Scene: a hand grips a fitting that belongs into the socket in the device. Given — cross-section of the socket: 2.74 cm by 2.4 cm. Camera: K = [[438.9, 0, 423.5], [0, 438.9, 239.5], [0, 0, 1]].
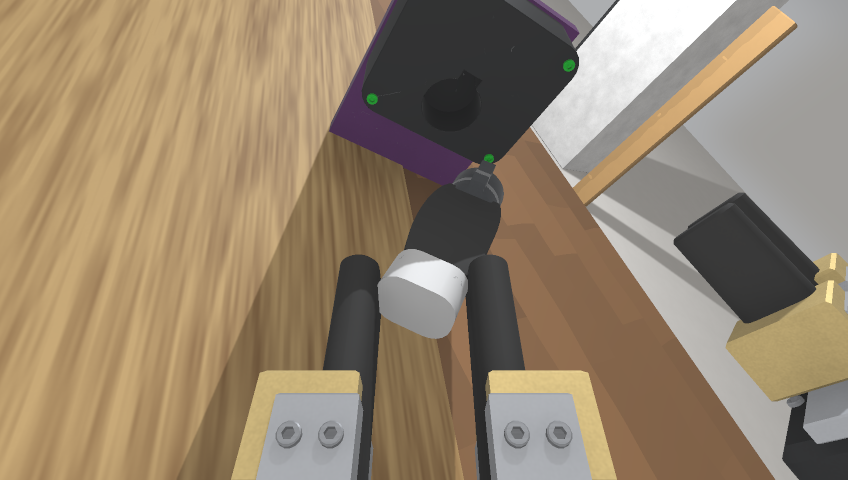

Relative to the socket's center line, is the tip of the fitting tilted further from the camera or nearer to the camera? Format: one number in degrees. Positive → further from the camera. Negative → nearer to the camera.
17
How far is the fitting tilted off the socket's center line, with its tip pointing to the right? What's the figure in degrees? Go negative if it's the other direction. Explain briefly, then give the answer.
Tip at (478, 190)
50 mm back along its center line: (441, 258)
If it were straight, that would be at (491, 291)
The difference has a component of 46.1 px to the left
At about 3.11 px/mm, that's 46.1 / 3.11 = 14.8 mm
Its rear end leans asin(14.8 / 50) = 17° that way, so its tip points to the right
Answer: 17
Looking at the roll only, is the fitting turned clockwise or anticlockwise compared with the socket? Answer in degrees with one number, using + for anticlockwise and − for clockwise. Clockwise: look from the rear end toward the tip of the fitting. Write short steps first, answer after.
Across its tip, its midline runs from (456, 181) to (501, 200)
Matched to the socket, that would run from (459, 175) to (497, 205)
So it's rolled about 18° anticlockwise
Answer: 18
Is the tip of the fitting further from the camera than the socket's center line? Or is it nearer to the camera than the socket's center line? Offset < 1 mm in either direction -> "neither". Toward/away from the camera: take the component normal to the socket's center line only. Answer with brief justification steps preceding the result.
Tip at (478, 190), socket at (451, 106)
Gap along the axis ≈ 25.2 mm
Pushed straight in, it lands at (473, 153)
Its miss has a component of 49.2 px further from the camera
Scale that way ≈ 2.0 px/mm
Offset = 49.2 / 2.0 = 24.6 mm
Answer: Further
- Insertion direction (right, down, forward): [0.00, -0.74, 0.68]
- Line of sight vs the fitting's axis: 29°
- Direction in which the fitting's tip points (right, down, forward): [0.34, -0.52, 0.79]
